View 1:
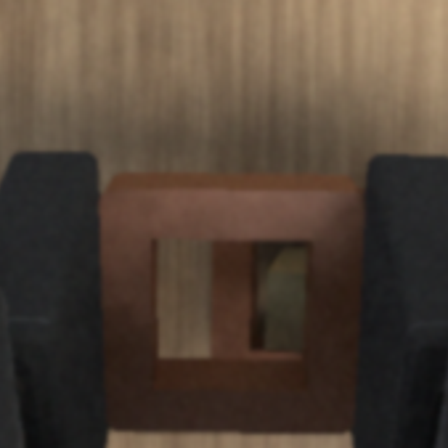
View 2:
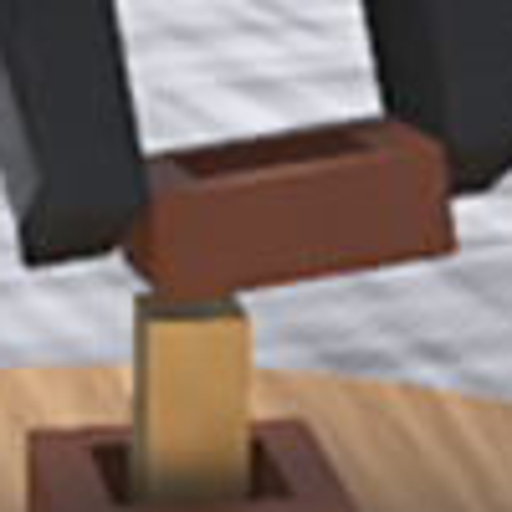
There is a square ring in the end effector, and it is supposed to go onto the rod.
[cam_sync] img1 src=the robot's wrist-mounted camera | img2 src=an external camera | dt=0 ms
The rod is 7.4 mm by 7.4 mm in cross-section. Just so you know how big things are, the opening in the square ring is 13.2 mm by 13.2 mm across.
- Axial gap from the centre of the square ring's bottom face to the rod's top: 4 mm
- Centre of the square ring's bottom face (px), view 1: (231, 289)
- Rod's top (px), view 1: (305, 312)
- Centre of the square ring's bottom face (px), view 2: (286, 258)

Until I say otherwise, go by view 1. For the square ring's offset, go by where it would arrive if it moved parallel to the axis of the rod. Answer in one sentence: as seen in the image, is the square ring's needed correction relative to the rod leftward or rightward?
Its needed correction is rightward.

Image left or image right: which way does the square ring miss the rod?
Image left
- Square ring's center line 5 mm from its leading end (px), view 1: (231, 307)
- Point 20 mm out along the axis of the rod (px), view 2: (193, 34)
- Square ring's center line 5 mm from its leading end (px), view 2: (276, 189)
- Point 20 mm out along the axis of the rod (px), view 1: (288, 358)
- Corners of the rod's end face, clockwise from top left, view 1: (267, 271), (346, 274), (343, 352), (265, 349)

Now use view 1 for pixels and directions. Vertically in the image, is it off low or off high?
High

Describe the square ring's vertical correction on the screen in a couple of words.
Move it down
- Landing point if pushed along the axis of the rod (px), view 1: (237, 283)
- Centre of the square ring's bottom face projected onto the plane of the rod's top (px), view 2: (285, 313)

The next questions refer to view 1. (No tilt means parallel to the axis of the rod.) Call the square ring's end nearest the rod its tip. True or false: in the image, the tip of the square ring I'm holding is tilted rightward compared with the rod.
False

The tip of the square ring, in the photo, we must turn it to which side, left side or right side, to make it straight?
right
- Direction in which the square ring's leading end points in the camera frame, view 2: [0.14, 0.99, -0.04]

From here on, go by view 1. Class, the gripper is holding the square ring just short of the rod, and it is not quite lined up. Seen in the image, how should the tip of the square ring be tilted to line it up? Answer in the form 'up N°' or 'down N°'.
down 8°

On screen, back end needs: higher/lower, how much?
Higher, 8°
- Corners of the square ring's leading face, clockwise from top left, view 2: (119, 261), (399, 213), (463, 256), (163, 307)
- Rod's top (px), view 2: (190, 306)
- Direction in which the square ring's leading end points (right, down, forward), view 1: [0.01, -0.33, 0.94]

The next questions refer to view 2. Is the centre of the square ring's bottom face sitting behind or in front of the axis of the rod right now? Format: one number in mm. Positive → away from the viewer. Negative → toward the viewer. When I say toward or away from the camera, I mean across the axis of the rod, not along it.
-1
